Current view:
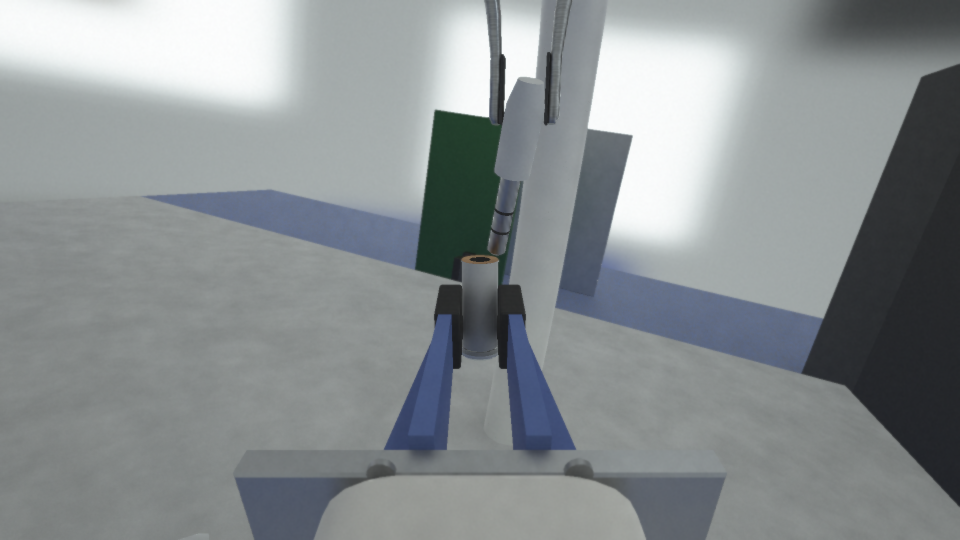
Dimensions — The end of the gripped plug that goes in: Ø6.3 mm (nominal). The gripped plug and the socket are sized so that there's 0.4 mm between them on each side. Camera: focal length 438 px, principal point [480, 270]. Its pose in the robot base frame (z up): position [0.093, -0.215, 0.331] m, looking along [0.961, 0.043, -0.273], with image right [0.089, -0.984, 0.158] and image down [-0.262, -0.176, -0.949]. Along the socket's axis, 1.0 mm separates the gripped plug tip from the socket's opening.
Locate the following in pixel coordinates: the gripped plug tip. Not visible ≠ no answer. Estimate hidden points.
[495, 251]
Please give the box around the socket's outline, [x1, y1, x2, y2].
[469, 257, 490, 262]
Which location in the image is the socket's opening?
[480, 259]
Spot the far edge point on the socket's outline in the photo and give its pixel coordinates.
[480, 257]
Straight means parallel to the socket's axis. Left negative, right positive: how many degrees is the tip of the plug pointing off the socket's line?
-9°
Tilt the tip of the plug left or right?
Right
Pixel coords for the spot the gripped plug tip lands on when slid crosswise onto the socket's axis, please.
[480, 256]
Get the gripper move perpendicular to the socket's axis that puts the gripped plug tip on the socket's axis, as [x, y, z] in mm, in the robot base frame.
[-7.8, 4.9, -0.8]
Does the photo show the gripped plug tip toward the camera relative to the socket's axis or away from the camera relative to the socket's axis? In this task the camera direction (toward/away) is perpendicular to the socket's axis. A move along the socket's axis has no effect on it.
away
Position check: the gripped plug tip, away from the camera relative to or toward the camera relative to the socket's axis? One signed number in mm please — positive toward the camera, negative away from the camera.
-7.4
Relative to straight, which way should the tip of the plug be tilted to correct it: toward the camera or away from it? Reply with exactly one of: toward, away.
toward
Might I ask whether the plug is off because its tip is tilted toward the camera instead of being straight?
No
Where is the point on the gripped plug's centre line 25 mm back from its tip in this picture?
[508, 187]
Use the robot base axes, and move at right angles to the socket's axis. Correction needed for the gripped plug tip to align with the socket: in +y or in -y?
+y
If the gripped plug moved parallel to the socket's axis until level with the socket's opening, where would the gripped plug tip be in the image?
[495, 254]
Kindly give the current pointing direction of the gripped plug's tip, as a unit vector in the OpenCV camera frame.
[-0.15, 0.79, 0.59]
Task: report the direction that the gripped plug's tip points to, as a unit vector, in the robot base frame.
[0.35, 0.03, -0.94]
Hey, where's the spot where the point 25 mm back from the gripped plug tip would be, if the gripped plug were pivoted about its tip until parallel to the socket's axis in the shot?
[496, 179]
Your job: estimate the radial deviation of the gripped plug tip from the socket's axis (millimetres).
9.2
